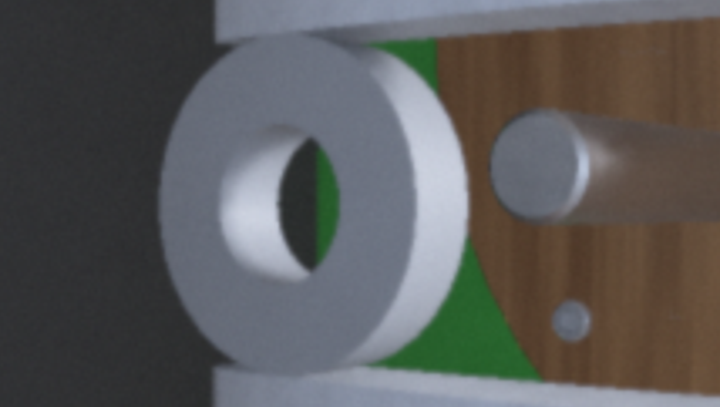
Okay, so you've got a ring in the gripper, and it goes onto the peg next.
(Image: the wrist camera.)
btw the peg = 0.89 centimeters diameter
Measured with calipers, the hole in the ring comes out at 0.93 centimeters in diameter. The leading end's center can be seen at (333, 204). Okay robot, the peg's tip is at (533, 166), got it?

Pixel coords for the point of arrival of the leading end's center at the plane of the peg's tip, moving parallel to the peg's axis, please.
(535, 205)

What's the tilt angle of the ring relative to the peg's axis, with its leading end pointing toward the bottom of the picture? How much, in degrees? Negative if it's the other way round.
0

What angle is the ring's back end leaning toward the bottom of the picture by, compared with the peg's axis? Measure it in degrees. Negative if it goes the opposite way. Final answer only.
0

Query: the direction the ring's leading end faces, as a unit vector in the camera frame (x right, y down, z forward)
[0.62, -0.01, 0.78]

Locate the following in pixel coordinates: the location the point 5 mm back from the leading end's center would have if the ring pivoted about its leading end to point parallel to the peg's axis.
(279, 204)

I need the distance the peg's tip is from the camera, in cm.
10.0 cm

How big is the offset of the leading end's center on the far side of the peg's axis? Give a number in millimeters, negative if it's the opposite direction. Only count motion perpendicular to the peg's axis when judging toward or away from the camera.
-0.2

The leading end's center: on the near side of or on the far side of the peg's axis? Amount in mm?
near side, 0.2 mm

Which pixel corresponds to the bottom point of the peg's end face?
(532, 217)
